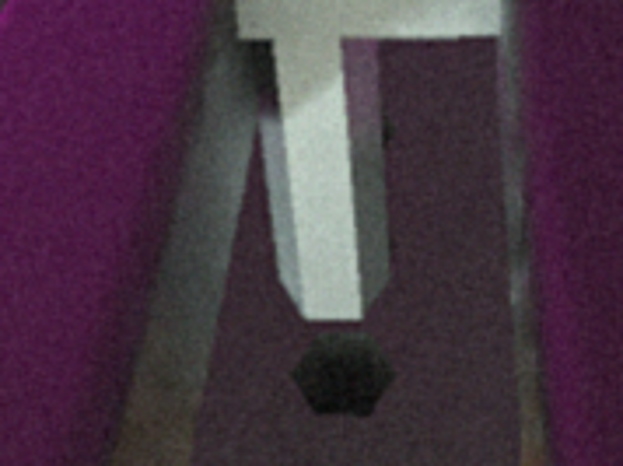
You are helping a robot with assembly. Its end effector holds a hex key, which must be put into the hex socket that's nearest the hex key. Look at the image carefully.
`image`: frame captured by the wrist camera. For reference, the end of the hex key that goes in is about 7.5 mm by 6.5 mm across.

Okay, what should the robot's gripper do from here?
It's lined up and straight, so guide it straight in.
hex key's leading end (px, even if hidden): [335, 281]
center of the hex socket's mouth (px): [343, 374]
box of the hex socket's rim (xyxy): [292, 333, 394, 416]
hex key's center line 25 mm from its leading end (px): [313, 44]
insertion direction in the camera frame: [0.07, 0.69, 0.72]
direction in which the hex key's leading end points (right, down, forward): [0.07, 0.69, 0.72]
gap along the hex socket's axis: 12.0 mm
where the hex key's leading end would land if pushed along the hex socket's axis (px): [343, 373]
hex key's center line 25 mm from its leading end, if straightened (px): [313, 44]
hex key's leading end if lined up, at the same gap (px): [335, 281]
